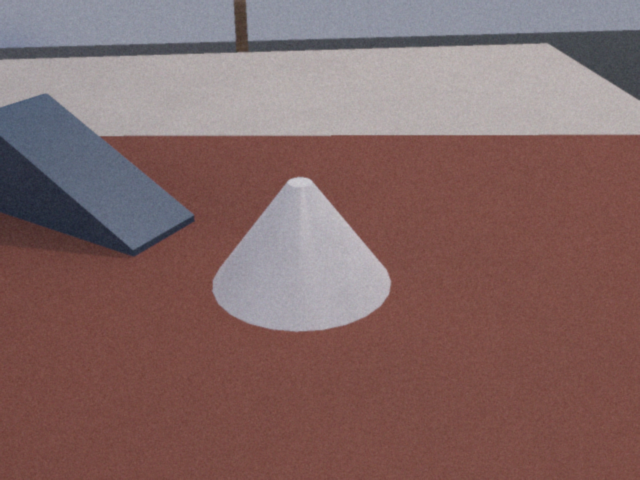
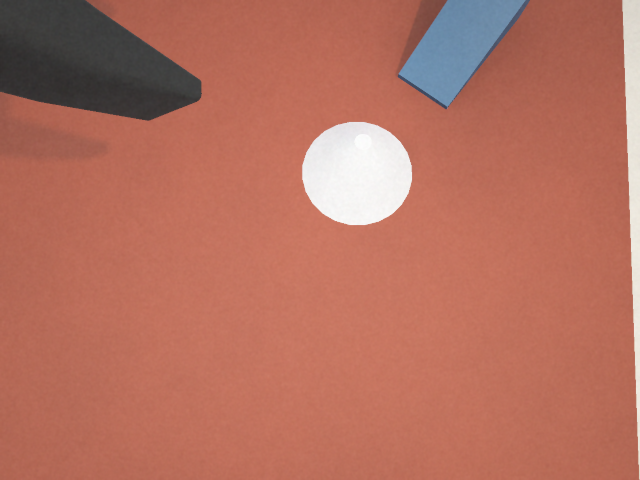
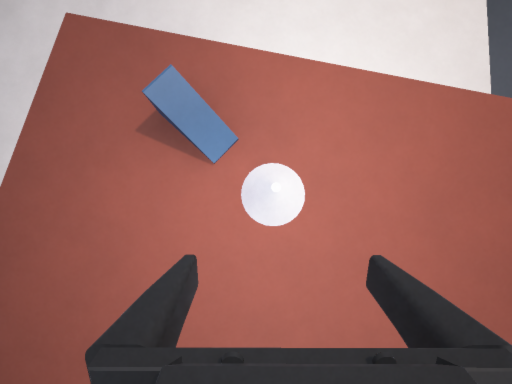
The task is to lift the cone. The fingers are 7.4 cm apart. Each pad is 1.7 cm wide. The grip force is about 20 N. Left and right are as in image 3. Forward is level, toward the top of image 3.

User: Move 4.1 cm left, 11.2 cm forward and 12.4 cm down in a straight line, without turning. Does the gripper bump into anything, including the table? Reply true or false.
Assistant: true
